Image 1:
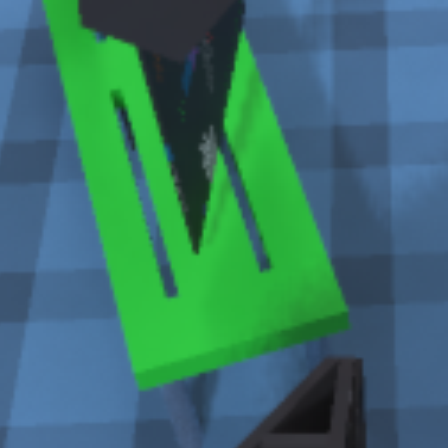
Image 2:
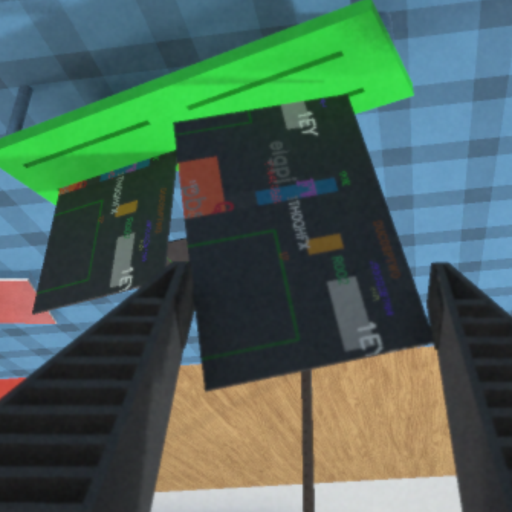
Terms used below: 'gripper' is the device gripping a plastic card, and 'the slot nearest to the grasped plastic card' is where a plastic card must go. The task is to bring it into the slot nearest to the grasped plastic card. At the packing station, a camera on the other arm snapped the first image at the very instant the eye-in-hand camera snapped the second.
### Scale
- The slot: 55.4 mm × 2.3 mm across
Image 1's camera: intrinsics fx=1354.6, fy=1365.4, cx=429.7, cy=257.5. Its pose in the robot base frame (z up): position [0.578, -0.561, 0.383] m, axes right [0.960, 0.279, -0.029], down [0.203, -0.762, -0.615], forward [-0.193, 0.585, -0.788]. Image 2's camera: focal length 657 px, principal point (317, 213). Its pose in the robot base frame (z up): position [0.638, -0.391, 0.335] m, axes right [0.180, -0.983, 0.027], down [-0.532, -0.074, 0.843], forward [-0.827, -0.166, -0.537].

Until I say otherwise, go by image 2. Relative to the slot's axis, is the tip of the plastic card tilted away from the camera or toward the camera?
Away
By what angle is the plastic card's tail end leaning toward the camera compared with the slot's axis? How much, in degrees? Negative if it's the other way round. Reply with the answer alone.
+5
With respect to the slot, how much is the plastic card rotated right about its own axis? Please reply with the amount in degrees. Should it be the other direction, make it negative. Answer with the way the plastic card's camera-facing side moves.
+24
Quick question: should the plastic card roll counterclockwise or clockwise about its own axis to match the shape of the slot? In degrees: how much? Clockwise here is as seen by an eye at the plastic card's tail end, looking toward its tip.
Counterclockwise, 24°
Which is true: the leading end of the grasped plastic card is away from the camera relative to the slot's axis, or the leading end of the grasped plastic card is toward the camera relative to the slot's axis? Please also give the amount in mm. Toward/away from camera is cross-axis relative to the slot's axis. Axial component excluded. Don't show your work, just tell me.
Away, 0.2 mm
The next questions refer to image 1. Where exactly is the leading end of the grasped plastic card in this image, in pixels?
(221, 126)
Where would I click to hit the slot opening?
(230, 163)
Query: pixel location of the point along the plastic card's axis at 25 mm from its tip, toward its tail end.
(204, 46)
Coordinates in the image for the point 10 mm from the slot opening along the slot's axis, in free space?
(223, 127)
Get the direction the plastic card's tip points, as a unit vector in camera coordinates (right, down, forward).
[-0.03, 0.45, 0.89]
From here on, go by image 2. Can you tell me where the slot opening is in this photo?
(261, 82)
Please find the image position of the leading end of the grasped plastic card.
(261, 108)
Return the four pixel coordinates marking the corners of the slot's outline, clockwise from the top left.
(185, 106), (340, 50), (343, 55), (189, 110)
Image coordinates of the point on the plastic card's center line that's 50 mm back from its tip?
(292, 240)
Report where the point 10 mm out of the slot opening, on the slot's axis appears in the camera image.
(260, 106)
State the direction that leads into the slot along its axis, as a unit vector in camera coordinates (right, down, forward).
[-0.03, -0.84, 0.54]
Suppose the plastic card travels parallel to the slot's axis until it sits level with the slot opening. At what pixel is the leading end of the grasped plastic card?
(262, 82)
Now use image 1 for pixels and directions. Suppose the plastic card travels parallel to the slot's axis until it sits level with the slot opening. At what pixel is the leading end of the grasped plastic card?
(229, 164)
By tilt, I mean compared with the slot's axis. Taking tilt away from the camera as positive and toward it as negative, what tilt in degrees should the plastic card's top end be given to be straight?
+12°
